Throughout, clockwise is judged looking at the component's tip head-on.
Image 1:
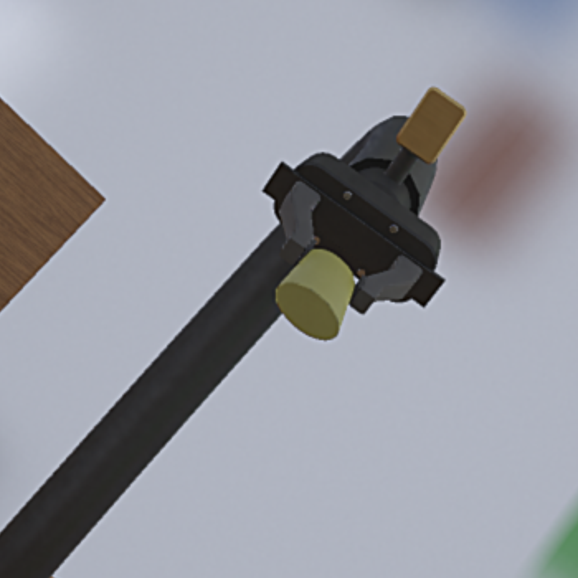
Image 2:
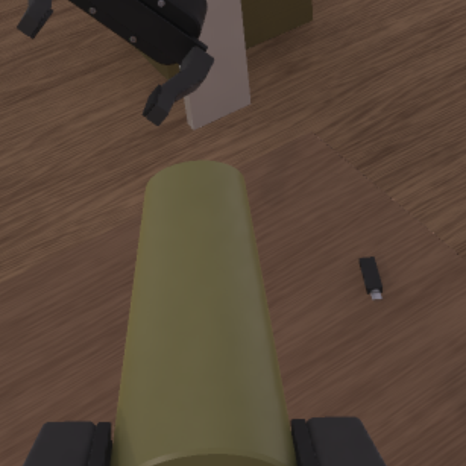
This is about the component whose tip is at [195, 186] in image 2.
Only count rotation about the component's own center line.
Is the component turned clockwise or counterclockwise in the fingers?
Clockwise
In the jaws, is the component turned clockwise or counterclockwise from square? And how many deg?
5.5 degrees clockwise
